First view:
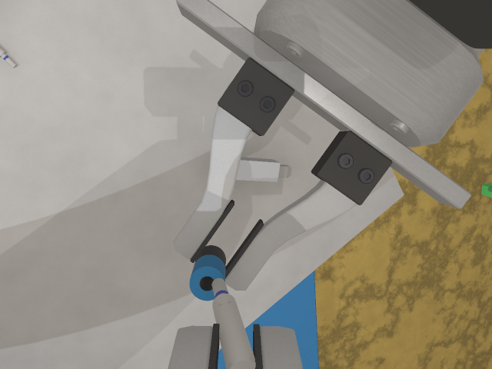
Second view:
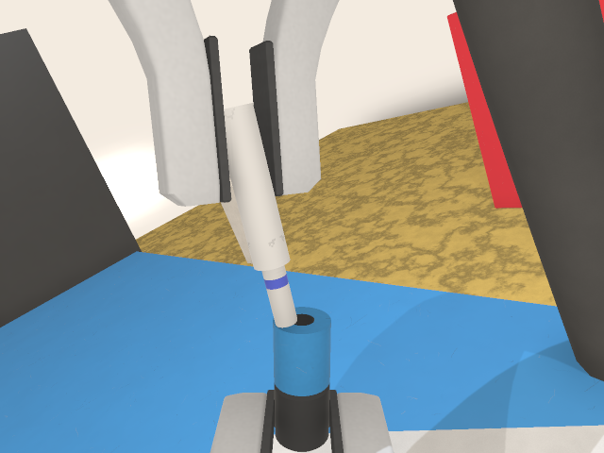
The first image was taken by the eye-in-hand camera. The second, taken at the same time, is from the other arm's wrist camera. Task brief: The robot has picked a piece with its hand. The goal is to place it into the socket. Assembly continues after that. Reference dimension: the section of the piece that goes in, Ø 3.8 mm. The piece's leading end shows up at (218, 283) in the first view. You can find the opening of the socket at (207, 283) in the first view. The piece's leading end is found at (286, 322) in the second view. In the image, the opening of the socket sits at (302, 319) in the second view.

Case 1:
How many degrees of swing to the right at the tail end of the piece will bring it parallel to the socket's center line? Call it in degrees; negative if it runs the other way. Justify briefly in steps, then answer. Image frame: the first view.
Tip at (218, 283)
30 mm back along its center line: (237, 353)
If it were straight, that would be at (214, 336)
The difference has a component of 26.1 px to the right
At about 4.85 px/mm, that's 26.1 / 4.85 = 5.4 mm
Its tail end leans asin(5.4 / 30) = 10° that way, so its tip points to the left
Final answer: -10
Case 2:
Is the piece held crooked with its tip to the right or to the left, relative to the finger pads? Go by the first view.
Left
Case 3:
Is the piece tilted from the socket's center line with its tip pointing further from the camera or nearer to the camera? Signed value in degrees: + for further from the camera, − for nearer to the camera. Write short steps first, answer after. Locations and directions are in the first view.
Tip at (218, 283)
30 mm back along its center line: (237, 353)
If it were straight, that would be at (214, 336)
The difference has a component of 16.8 px further from the camera
At about 4.64 px/mm, that's 16.8 / 4.64 = 3.6 mm
Its tail end leans asin(3.6 / 30) = 7° that way, so its tip points nearer to the camera
Final answer: -7
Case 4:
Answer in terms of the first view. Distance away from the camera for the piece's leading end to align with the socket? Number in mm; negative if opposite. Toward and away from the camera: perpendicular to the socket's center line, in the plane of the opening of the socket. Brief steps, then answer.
The first view: tip at (218, 283), socket at (207, 283)
The second view: tip at (286, 322), socket at (302, 319)
Let g be the gap along the axis, d the offset away from the first view's camera, and s the offset to the right in the first view
s ≈ 3.1 mm
In the first view it looks -0.4 mm out along the axis: 0.35 g + 0.94 d - 0.04 s = -0.4
In the second view it looks -0.4 mm out along the axis: 0.89 g + 0.41 d - 0.21 s = -0.4
Solving: g = 0.5 mm, d = -0.5 mm
Final answer: 0.5
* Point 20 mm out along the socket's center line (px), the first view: (202, 314)
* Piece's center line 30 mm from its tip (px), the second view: (242, 146)
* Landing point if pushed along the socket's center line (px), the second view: (286, 324)
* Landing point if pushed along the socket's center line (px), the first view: (218, 283)
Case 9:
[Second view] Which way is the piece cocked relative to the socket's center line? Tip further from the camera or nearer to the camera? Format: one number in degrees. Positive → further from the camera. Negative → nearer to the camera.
-2
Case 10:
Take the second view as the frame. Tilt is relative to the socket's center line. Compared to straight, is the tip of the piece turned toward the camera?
Yes
